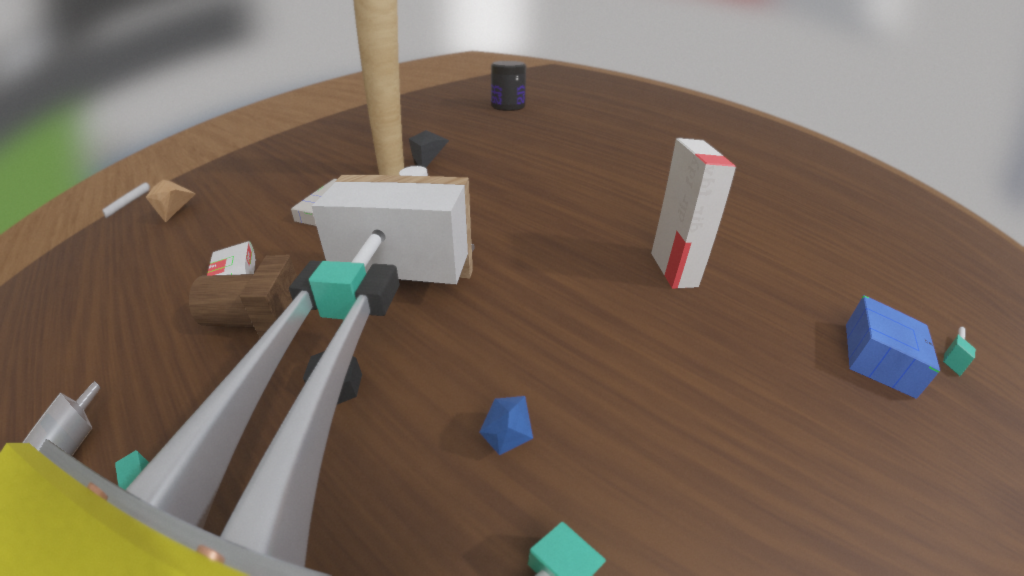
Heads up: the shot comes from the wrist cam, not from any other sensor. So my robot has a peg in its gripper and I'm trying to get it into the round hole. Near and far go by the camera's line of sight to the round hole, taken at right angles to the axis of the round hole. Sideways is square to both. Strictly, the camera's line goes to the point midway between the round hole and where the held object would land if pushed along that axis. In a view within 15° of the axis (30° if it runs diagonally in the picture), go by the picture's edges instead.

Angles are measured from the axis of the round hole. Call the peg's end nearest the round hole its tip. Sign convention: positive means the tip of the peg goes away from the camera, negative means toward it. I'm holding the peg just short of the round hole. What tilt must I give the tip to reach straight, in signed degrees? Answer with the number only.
-5
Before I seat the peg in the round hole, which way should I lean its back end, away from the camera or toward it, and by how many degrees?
Away from the camera, by 5 degrees.
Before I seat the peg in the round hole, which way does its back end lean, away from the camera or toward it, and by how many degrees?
Toward the camera, by 5 degrees.
